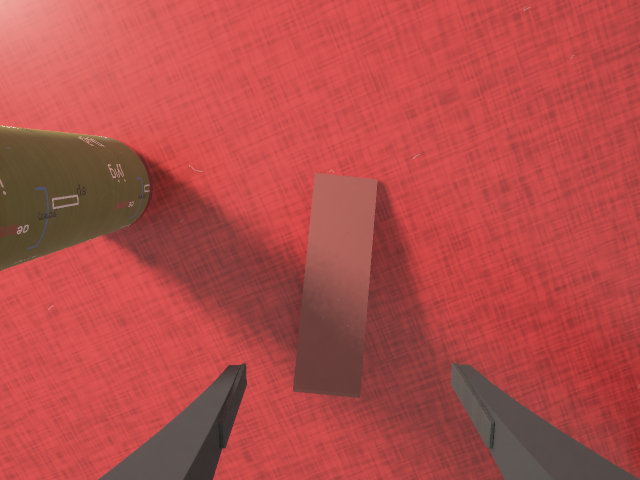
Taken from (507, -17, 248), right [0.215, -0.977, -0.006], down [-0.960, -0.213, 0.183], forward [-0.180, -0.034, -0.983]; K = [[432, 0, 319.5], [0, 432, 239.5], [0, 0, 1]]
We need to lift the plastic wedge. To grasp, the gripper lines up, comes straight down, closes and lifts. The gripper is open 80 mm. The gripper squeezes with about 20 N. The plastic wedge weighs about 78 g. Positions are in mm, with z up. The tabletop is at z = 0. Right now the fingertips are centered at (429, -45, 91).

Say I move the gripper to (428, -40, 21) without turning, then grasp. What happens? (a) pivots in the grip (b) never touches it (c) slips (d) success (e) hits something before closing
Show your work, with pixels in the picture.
Open fingertips: (260, 311) and (405, 311)
Their height above the table: 21 mm
Way in: clear.
The fingers overlap it by 9 mm from their tips.
Width at the pads: 35 mm
Once gripped, the pads press on it about 5° from head-on.
Weight: about 78 g
Center of mass: (333, 305), 1 mm horizontally from the middle of where it's gripped
The pads can hold that.
Answer: d

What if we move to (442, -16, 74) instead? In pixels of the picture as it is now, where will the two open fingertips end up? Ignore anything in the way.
(193, 312) and (383, 312)

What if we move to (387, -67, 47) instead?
(289, 414) and (445, 414)
